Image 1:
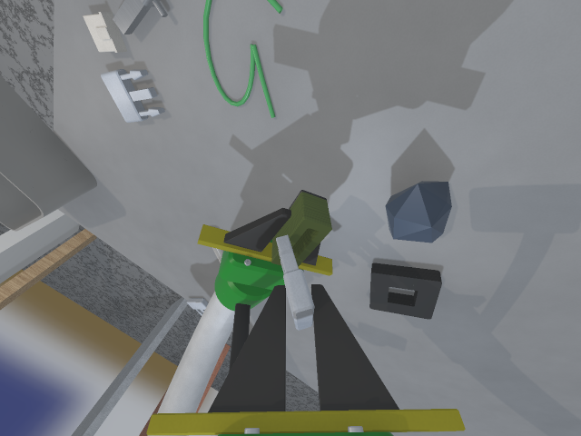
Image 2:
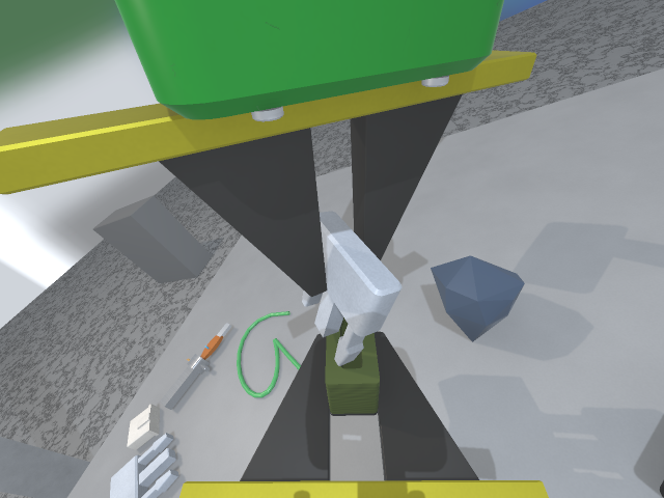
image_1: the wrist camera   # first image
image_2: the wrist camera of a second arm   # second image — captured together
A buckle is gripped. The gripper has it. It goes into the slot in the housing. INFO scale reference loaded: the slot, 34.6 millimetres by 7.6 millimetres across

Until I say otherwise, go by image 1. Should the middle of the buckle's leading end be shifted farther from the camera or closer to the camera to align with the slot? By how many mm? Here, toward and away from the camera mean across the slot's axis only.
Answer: 1.7 mm farther
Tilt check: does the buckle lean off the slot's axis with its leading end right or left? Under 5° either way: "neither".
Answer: Left
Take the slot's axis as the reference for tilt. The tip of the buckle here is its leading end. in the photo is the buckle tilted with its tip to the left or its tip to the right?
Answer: left
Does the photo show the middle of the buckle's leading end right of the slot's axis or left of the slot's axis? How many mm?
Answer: 9.1 mm left
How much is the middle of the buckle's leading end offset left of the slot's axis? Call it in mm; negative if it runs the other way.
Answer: +9.1
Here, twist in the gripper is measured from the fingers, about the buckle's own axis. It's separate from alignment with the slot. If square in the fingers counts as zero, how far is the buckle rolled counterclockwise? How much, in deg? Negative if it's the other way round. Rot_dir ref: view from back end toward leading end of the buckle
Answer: +1.1
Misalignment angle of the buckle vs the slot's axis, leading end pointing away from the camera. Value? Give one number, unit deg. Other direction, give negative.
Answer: -7.5
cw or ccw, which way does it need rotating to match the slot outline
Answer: cw
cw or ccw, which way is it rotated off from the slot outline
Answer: ccw
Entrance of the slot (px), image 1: [299, 247]
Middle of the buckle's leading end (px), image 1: [284, 249]
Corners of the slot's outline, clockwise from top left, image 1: [308, 227], [320, 231], [292, 263], [281, 260]
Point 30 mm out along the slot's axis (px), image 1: [302, 294]
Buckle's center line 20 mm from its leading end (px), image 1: [293, 281]
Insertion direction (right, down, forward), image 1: [-0.02, -0.73, 0.69]
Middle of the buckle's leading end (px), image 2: [326, 328]
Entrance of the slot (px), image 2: [349, 326]
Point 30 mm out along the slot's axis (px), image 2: [347, 268]
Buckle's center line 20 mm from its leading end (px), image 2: [337, 292]
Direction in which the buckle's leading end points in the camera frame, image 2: [-0.20, 0.77, 0.60]
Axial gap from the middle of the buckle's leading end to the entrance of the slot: 2.9 mm
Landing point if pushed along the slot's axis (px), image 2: [326, 332]
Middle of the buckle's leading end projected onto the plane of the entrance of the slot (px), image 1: [284, 245]
